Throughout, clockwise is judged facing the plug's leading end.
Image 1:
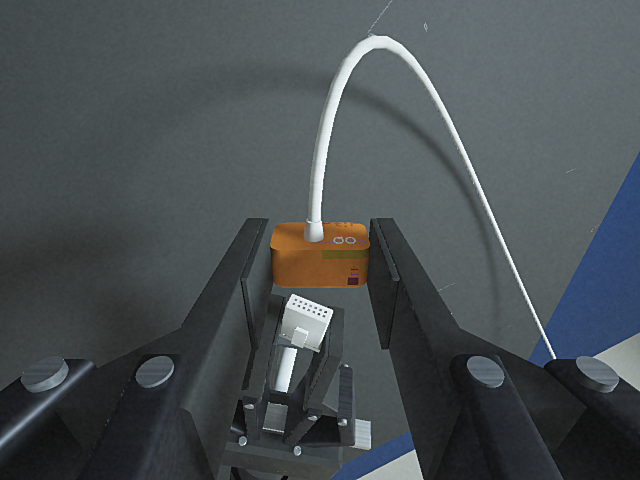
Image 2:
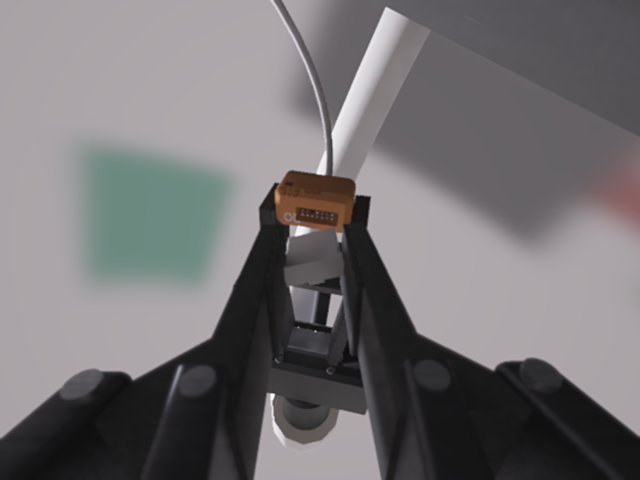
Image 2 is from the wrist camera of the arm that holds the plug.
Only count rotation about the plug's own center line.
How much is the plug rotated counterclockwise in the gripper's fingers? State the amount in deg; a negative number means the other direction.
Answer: -13
